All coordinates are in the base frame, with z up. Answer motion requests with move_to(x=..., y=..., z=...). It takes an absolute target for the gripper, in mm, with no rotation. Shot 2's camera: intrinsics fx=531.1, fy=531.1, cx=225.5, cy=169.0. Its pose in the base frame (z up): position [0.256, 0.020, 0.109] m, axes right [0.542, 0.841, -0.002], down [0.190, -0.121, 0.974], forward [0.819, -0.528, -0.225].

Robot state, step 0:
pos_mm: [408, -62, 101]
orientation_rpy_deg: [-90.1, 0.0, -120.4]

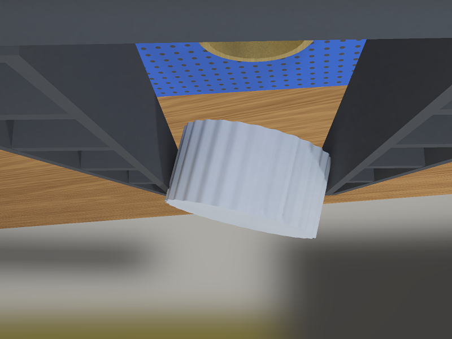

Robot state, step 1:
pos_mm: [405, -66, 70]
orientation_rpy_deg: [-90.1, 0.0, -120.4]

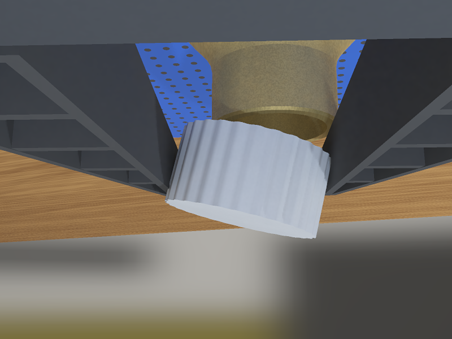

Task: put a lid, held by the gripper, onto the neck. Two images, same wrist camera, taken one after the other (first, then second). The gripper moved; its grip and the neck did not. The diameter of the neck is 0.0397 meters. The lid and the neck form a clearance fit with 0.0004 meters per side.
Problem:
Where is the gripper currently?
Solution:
[405, -66, 70]
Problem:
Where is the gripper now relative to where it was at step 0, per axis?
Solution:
[-3, -4, -31]
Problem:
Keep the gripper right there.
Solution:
move_to(x=405, y=-66, z=70)
